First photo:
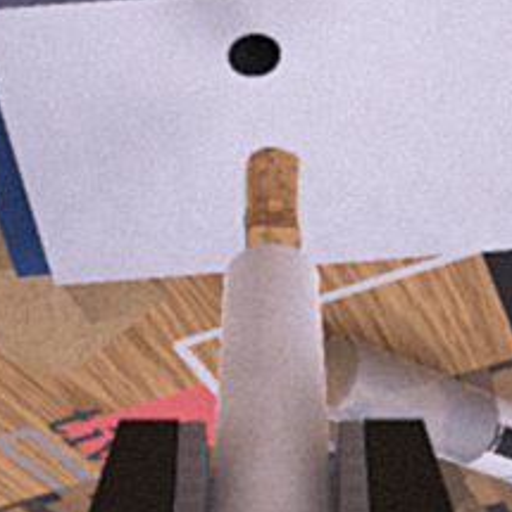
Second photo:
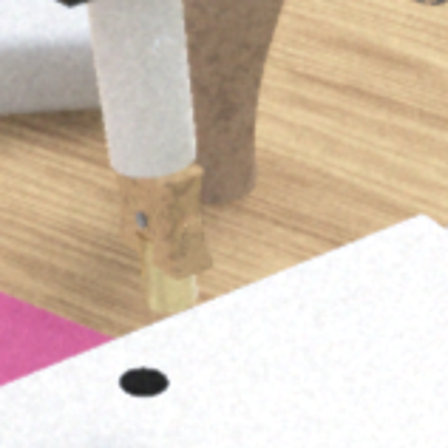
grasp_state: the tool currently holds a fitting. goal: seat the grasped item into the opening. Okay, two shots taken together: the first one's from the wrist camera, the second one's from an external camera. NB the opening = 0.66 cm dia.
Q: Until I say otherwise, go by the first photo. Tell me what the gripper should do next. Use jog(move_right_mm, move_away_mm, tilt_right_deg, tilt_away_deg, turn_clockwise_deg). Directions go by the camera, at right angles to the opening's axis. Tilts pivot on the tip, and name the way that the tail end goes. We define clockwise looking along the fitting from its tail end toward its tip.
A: jog(-0.7, -4.0, 4, 9, 0)

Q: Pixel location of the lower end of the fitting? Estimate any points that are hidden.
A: (271, 167)

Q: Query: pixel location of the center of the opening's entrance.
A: (254, 55)

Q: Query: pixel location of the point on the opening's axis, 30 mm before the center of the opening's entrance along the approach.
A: (273, 243)

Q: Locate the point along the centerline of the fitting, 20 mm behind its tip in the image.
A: (271, 283)

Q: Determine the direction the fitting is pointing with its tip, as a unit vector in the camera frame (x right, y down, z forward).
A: [0.00, -0.79, 0.62]

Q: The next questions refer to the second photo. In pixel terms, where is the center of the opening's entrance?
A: (143, 382)

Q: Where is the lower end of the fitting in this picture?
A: (171, 299)

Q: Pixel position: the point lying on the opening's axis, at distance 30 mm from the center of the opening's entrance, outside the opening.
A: (150, 181)

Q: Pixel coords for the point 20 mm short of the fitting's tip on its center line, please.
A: (152, 153)

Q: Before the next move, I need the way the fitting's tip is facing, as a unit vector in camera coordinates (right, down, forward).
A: [0.10, 0.89, 0.45]

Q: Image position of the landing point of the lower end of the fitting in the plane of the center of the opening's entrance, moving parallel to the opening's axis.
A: (167, 396)

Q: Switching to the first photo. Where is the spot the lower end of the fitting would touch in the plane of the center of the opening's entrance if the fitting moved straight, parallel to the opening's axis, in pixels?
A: (262, 81)
